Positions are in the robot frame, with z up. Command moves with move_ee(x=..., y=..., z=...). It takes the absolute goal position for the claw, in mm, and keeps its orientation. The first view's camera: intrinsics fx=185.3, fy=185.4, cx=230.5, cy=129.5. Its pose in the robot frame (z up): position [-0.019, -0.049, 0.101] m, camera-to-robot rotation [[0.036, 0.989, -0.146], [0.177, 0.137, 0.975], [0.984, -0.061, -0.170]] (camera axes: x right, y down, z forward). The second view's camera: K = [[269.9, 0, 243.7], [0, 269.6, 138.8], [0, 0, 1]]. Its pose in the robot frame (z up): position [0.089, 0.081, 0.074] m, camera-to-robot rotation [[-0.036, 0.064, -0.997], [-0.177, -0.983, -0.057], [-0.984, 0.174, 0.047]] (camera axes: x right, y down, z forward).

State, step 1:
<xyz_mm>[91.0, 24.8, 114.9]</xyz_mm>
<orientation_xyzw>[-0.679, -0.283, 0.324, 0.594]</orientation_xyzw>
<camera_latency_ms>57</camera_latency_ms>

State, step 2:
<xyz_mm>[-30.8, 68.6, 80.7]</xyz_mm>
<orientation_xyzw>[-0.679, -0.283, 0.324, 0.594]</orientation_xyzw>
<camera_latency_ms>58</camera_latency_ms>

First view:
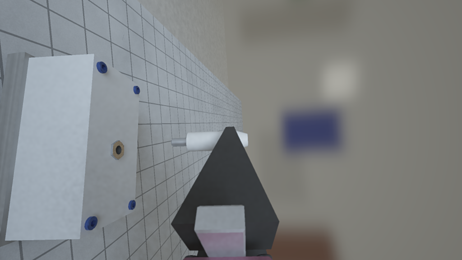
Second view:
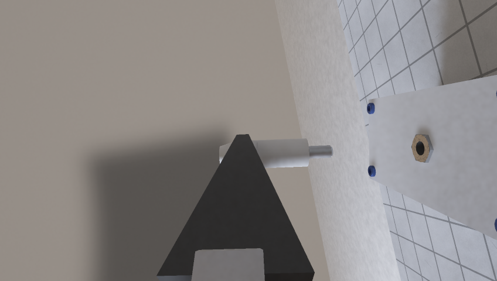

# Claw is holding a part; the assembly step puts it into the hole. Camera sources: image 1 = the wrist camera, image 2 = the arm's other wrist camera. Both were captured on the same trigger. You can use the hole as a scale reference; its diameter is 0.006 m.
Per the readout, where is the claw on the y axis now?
68.6 mm

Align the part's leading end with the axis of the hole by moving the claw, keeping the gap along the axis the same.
move_ee(x=-27.3, y=68.9, z=80.7)

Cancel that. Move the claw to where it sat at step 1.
move_ee(x=91.0, y=24.8, z=114.9)

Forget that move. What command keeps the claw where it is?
move_ee(x=-30.8, y=68.6, z=80.7)
